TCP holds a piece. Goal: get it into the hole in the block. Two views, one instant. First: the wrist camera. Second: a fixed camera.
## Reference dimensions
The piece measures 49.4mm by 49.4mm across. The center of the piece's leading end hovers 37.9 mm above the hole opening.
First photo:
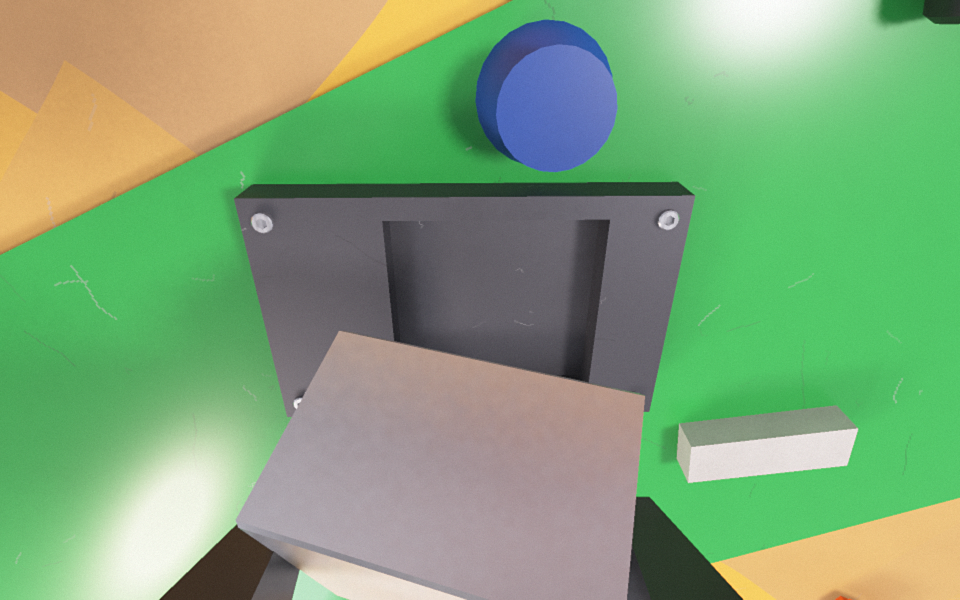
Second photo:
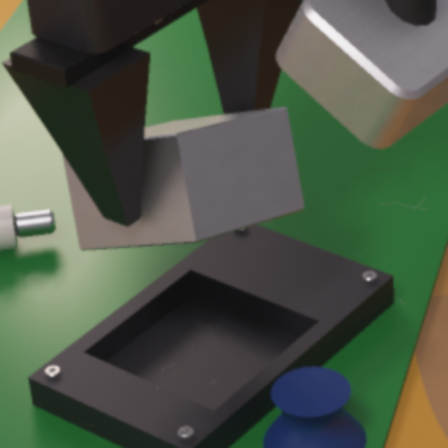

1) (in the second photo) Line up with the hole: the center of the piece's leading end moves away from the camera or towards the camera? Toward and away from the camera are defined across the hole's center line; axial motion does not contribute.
Towards
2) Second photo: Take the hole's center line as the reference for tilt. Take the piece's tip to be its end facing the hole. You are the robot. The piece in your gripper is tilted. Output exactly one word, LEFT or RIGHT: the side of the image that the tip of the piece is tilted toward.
RIGHT
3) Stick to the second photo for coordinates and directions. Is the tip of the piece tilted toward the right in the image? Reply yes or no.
yes
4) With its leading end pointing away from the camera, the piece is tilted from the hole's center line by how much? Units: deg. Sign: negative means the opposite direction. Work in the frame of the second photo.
-27
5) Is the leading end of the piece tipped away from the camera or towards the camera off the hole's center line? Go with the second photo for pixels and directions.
Towards
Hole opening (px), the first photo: [495, 317]
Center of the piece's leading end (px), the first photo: [488, 426]
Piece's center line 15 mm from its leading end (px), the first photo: [466, 503]
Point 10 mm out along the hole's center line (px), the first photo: [496, 339]
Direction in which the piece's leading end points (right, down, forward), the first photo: [0.27, -0.76, 0.60]
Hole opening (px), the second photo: [201, 336]
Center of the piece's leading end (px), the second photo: [192, 230]
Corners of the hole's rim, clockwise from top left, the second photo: [83, 352], [190, 269], [319, 321], [214, 410]
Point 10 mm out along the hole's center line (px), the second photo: [198, 310]
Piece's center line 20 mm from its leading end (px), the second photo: [181, 166]
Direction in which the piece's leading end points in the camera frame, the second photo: [0.18, 0.98, 0.08]
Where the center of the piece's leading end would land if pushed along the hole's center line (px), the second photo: [203, 330]
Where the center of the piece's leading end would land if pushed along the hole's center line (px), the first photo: [483, 323]
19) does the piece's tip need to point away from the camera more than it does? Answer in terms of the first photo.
yes
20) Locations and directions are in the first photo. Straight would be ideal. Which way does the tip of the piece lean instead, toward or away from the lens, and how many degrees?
Toward the lens, 21°
